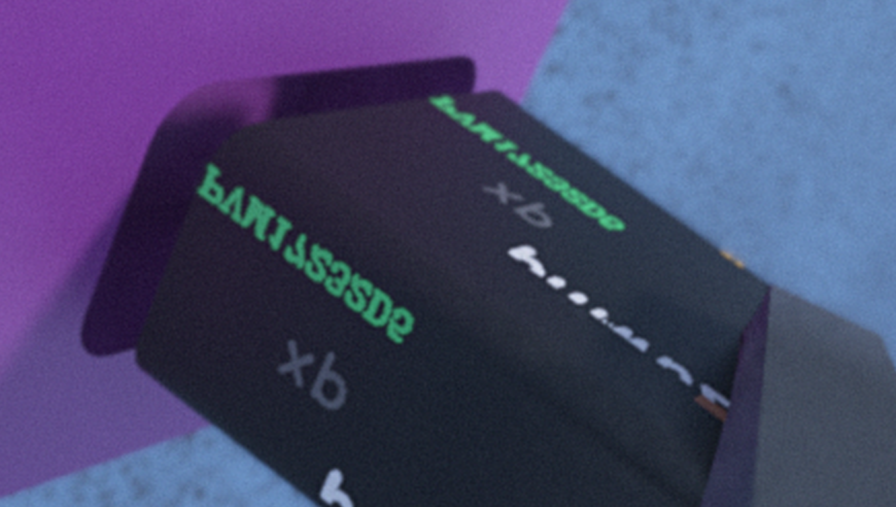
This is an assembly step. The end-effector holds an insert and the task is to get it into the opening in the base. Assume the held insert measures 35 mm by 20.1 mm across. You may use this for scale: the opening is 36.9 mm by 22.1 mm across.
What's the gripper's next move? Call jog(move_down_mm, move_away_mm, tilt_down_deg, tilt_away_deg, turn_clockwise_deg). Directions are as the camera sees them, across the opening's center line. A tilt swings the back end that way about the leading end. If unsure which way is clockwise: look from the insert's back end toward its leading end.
jog(0.3, -0.4, 0, 0, 0)
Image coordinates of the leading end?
(335, 221)
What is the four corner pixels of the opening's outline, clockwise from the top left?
(170, 86), (491, 52), (388, 279), (64, 368)
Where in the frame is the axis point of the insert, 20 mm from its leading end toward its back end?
(544, 377)
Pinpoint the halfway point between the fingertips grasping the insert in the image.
(727, 473)
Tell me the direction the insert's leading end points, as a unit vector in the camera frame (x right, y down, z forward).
[-0.80, -0.58, 0.18]
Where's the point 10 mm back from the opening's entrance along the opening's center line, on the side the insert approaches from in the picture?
(398, 273)
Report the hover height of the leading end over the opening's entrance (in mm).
3.4
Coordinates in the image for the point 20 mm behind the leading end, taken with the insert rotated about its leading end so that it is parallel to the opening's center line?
(544, 377)
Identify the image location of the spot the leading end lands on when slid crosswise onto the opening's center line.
(330, 223)
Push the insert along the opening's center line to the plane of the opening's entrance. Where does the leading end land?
(300, 196)
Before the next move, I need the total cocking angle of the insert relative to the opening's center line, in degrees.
0
